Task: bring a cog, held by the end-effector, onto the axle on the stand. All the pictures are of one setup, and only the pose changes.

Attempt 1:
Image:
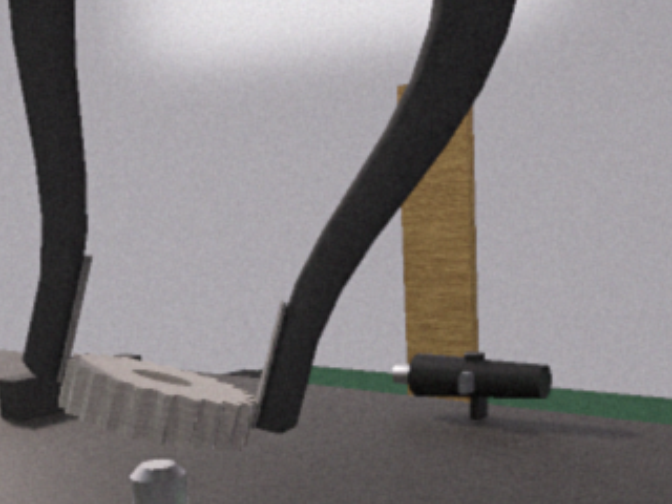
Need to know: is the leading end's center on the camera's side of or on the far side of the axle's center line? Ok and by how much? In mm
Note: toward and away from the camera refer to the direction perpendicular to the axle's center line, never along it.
2 mm to the camera's side
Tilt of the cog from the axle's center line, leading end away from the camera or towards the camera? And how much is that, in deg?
0 deg
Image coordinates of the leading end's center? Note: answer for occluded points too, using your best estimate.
(152, 422)
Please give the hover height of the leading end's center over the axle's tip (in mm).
9

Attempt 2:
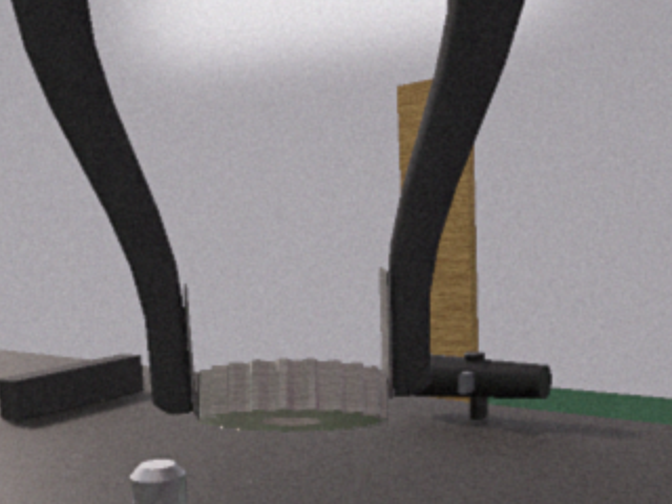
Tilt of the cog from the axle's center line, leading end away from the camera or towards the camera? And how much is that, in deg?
19 deg towards
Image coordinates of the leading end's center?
(291, 421)
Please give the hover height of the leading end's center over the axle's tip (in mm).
6

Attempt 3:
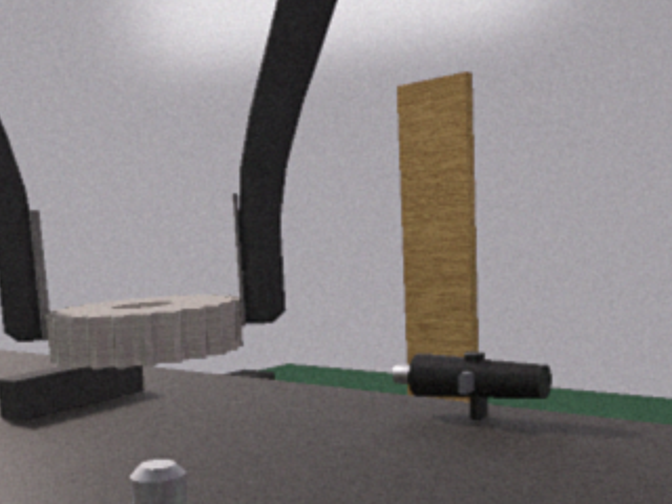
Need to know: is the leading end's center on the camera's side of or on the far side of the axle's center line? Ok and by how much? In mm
0 mm
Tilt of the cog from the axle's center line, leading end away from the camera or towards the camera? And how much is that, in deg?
0 deg
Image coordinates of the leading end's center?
(146, 351)
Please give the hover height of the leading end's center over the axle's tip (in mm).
22

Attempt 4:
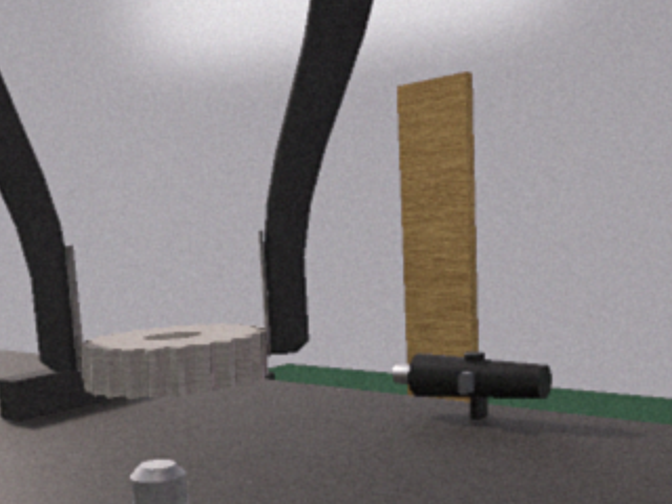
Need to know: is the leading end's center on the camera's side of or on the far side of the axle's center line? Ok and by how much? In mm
7 mm to the far side
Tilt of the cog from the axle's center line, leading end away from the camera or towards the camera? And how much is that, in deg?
0 deg
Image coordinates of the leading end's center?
(176, 380)
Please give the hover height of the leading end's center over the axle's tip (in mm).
15

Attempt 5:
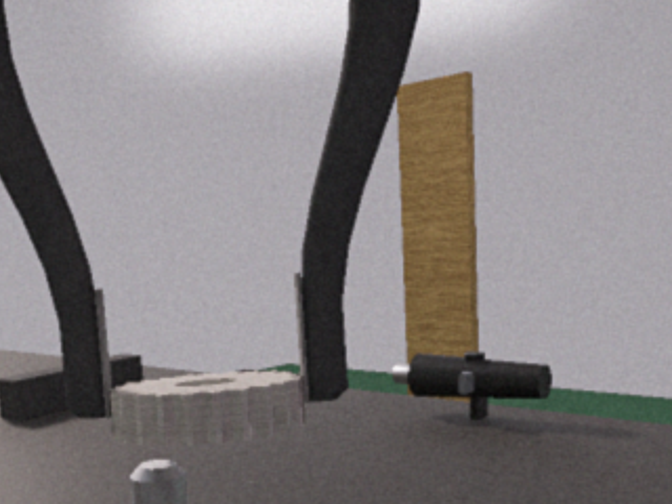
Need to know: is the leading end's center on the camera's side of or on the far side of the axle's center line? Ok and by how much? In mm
2 mm to the camera's side
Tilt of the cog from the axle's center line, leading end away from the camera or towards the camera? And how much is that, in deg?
4 deg towards
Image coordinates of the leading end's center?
(209, 428)
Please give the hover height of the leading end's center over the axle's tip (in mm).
7
